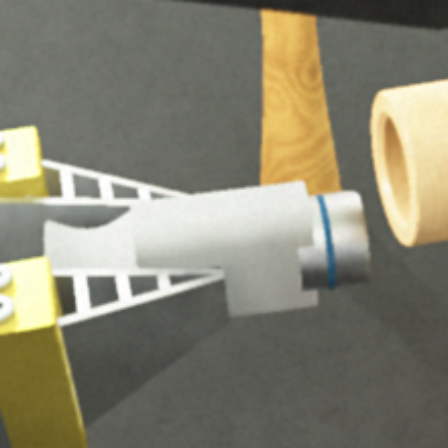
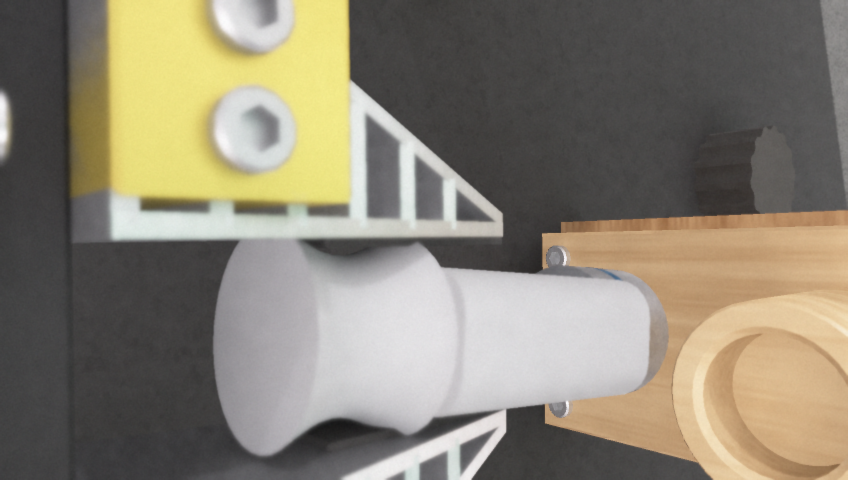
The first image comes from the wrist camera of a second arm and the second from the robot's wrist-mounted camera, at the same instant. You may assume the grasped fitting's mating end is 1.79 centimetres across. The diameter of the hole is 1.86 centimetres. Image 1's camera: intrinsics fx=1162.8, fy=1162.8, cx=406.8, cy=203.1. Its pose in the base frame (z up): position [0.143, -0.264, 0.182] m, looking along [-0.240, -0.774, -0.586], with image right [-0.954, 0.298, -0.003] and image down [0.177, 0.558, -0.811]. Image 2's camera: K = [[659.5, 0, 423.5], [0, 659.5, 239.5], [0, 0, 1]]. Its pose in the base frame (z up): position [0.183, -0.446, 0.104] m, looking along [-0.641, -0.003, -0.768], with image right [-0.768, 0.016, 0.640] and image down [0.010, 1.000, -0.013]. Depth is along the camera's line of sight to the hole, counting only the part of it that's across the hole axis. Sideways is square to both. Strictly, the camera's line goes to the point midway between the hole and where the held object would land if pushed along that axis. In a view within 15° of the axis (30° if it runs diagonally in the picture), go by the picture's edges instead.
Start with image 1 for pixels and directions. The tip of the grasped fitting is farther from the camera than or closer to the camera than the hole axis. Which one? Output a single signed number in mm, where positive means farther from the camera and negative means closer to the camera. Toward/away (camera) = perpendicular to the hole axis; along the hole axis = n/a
18.6

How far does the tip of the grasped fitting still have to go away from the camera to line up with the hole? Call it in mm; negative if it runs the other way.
-18.6

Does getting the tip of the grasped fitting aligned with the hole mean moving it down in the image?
No

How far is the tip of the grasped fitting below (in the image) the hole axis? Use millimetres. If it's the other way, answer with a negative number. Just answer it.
11.0

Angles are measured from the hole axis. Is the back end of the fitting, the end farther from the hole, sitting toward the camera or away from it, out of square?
Away from it

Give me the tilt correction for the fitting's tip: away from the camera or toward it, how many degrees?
Away from the camera, 4°
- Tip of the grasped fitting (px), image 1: (361, 237)
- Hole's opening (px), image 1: (392, 169)
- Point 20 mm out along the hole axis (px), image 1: (280, 189)
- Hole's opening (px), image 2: (769, 408)
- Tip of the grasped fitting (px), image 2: (614, 331)
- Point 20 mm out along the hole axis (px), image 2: (689, 440)
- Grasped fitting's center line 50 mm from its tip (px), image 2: (317, 335)
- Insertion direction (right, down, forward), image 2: [0.77, -0.01, 0.64]
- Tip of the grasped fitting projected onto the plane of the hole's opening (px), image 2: (630, 328)
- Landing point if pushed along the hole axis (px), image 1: (381, 233)
